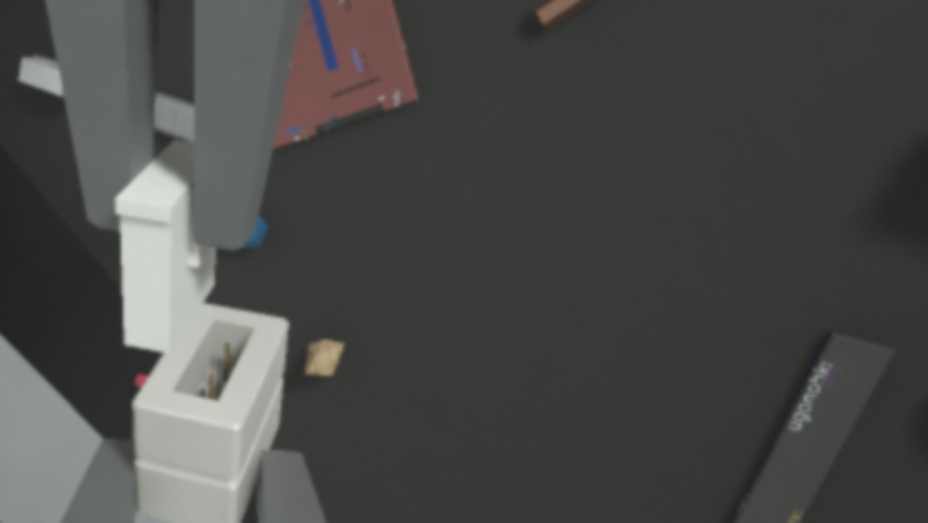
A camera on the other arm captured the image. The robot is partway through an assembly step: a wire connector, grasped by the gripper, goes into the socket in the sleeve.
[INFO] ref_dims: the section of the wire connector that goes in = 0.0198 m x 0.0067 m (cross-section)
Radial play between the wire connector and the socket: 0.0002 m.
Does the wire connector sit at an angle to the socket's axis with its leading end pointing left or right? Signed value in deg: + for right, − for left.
0

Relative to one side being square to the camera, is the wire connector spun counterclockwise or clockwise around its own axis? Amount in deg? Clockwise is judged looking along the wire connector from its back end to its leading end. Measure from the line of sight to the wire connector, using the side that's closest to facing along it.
Clockwise, 20°

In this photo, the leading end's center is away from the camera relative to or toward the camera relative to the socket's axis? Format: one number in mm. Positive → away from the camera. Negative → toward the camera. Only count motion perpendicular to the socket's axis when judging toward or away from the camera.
-0.8

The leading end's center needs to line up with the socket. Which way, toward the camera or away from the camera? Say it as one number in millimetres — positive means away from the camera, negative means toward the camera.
0.8

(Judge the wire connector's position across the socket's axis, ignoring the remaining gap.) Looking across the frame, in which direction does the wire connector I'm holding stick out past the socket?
To the left.

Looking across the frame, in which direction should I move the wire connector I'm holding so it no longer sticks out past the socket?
To the right.
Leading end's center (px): (172, 314)
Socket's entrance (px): (216, 357)
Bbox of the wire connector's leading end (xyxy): [124, 278, 214, 355]
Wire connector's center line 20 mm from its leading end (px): (172, 187)
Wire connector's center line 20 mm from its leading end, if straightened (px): (171, 187)
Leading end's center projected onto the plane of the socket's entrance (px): (172, 360)
